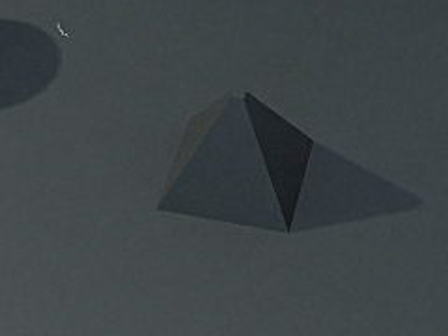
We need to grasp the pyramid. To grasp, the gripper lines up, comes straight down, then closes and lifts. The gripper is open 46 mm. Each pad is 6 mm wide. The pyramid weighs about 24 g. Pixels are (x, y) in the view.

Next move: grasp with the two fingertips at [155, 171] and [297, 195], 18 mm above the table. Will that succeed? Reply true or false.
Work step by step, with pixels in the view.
Way in: clear.
Between the pads: nothing. They close 6 mm to the side of it.
Answer: false
